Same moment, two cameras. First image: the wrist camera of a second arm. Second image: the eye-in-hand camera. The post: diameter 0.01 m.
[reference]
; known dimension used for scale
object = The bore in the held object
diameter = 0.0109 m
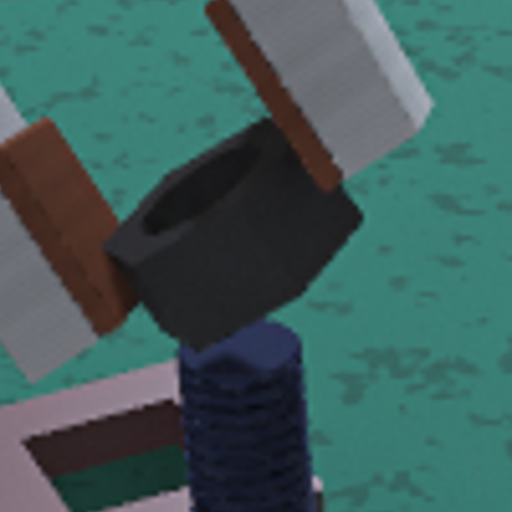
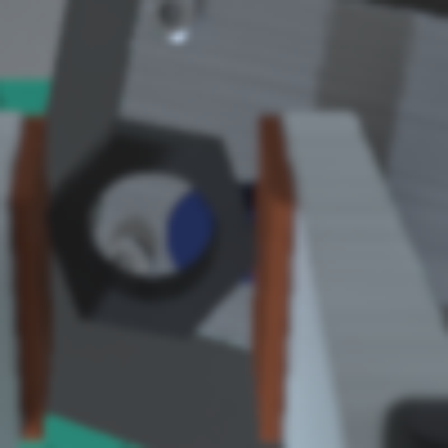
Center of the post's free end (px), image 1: (238, 346)
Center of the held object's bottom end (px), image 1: (264, 278)
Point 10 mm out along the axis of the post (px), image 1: (228, 231)
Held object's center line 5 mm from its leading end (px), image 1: (226, 226)
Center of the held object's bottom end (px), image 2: (152, 214)
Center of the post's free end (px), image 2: (209, 237)
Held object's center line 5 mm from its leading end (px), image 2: (152, 228)
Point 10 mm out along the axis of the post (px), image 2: (156, 244)
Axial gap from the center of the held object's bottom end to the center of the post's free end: 6.9 mm
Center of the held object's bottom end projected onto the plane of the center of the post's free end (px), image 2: (188, 211)
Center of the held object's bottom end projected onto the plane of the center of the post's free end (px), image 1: (270, 357)
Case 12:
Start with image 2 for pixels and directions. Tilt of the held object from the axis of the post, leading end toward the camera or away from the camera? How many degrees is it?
Away, 28°
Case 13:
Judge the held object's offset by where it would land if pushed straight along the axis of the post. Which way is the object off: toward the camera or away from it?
Away from the camera, 1.9 mm.
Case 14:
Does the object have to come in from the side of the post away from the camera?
Yes
